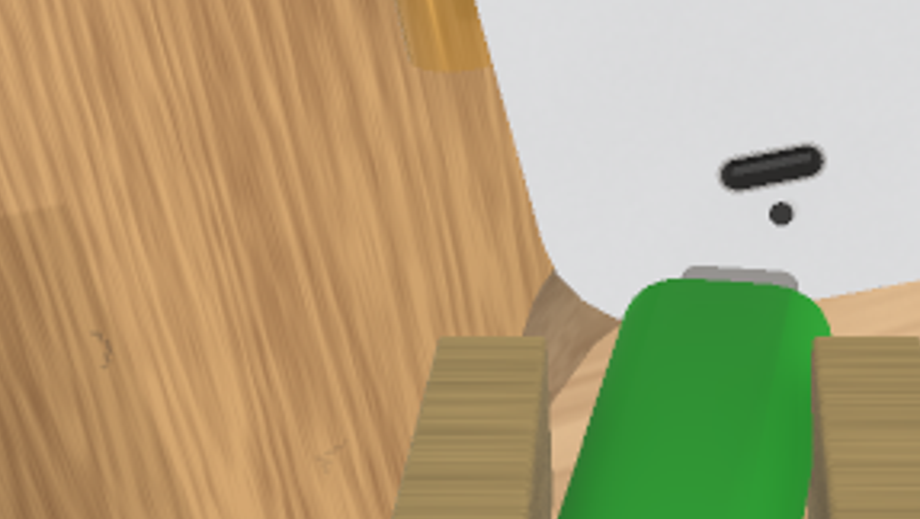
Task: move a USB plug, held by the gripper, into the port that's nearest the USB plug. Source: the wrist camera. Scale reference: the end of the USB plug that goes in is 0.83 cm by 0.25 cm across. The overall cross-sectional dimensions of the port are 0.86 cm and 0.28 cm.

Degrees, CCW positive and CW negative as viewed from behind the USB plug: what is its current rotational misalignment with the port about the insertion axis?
-12°
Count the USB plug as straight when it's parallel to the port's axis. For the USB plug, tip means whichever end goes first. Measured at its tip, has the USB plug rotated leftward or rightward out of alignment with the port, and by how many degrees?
Rightward, 8°
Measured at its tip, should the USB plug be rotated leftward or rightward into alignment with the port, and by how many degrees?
Leftward, 8°
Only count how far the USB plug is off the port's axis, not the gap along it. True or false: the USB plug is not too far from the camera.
True
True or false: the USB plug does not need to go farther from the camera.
False
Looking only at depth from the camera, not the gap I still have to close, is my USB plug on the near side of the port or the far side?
It's on the near side.
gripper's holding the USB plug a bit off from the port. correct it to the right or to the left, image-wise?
to the right
